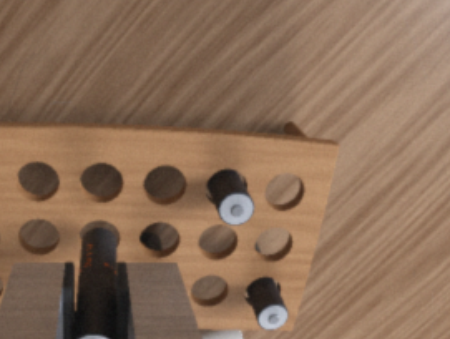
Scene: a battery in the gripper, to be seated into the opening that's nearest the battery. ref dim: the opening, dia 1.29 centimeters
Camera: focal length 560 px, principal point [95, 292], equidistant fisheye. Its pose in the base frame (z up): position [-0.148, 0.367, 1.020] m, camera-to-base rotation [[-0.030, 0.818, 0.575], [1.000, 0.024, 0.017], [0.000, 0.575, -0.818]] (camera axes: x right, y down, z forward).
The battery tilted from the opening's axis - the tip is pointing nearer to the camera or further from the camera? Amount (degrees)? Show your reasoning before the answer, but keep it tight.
If it were straight, the battery would be seen about 30° from end-on
It's seen about 35° from end-on
Its tail end leans 35 - 30 = 5° further from the camera, so its tip points nearer to the camera
=> Nearer, 5°

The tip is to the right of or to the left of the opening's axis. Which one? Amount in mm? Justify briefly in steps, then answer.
Tip at [99, 241], opening at [99, 238]
Gap along the axis ≈ 7.7 mm
Pushed straight in, it lands at [99, 229]
Its miss has a component of 0.2 px to the right
Scale that way ≈ 3.26 px/mm
Offset = 0.2 / 3.26 = 0.1 mm
=> Right, 0.1 mm

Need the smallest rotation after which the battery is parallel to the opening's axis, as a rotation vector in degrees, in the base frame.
[-2, -5, 0]

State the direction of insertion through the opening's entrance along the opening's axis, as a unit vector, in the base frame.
[0.00, 0.00, -1.00]

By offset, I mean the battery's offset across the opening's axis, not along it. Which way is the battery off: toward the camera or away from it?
Toward the camera, 3.3 mm.
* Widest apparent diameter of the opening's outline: 42 px
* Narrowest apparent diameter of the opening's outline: 36 px
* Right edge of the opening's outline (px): [120, 238]
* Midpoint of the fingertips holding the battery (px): [95, 302]
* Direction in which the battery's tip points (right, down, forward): [0.03, -0.64, 0.77]
